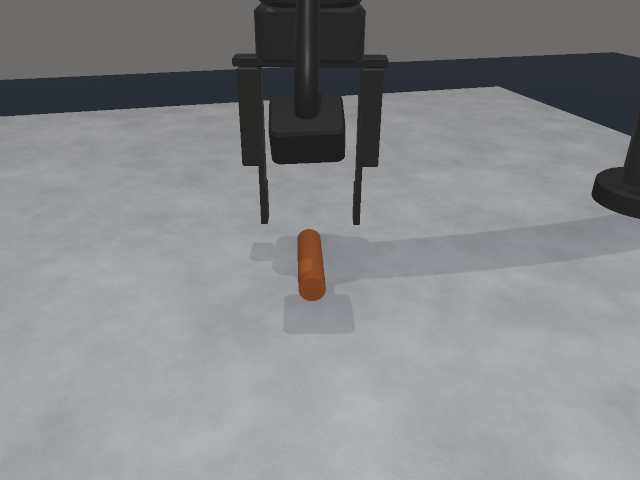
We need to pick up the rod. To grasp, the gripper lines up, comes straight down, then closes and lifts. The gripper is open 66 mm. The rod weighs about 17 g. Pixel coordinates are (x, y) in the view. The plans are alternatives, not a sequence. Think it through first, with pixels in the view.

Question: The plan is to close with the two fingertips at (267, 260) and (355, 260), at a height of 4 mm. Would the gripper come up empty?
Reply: Way in: clear.
The fingers overlap it by 14 mm from their tips.
Width at the pads: 18 mm
Once gripped, the pads press on it head-on.
Weight: about 17 g
Center of mass: (310, 262), 12 mm horizontally from the middle of where it's gripped
The pads can hold that.
Answer: No.

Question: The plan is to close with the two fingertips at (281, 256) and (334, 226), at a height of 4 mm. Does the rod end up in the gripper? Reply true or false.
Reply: Way in: clear.
The fingers overlap it by 14 mm from their tips.
They only catch its edge, so the first finger pushes it aside.
Answer: false

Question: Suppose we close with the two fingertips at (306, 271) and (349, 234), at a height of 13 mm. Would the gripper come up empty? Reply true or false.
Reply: Way in: a finger hits the rod at (311, 266).
Answer: true

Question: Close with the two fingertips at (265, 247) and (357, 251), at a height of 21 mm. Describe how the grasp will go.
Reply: Way in: clear.
Between the pads: nothing. They close 2 mm short of it.
Answer: The fingers miss it, and close on air.

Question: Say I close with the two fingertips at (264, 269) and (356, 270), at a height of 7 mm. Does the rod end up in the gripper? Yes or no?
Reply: Way in: clear.
The fingers overlap it by 12 mm from their tips.
Width at the pads: 18 mm
Once gripped, the pads press on it head-on.
Weight: about 17 g
Center of mass: (310, 262), 7 mm horizontally from the middle of where it's gripped
The pads can hold that.
Answer: Yes

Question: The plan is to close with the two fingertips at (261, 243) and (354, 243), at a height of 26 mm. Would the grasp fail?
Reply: Way in: clear.
Between the pads: nothing. They close 8 mm short of it.
Answer: Yes
